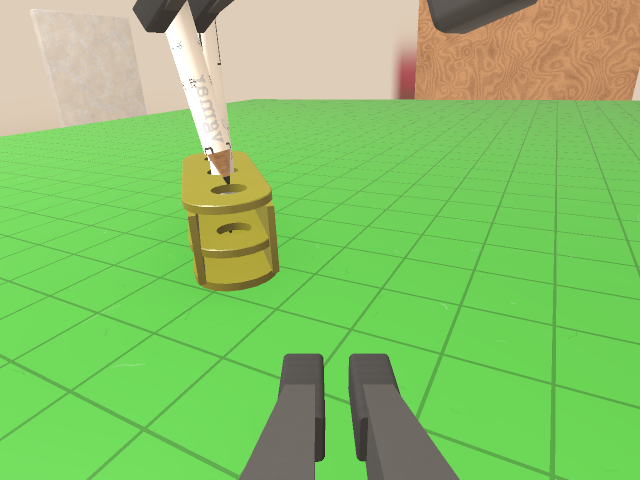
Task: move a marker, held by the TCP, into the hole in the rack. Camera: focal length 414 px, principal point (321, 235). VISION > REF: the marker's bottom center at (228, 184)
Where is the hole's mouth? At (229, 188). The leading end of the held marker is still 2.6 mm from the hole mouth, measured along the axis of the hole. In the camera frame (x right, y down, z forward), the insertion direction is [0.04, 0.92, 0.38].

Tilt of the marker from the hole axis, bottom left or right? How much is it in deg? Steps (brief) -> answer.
Bottom at (228, 184)
50 mm back along its center line: (191, 65)
If it were straight, that would be at (213, 61)
The difference has a component of 22.2 px left
At about 2.58 px/mm, that's 22.2 / 2.58 = 8.6 mm
Its rear end leans asin(8.6 / 50) = 10° that way, so its bottom points right
Final answer: 10 deg right

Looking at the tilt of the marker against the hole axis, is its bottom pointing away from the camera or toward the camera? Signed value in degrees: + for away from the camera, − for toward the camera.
-7

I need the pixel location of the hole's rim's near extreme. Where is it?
(229, 193)

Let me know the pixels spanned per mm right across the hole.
2.3

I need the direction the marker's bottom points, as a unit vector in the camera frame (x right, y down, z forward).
[0.23, 0.93, 0.30]

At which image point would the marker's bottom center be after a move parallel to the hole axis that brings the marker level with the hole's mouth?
(229, 189)

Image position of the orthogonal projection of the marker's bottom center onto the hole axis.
(228, 183)
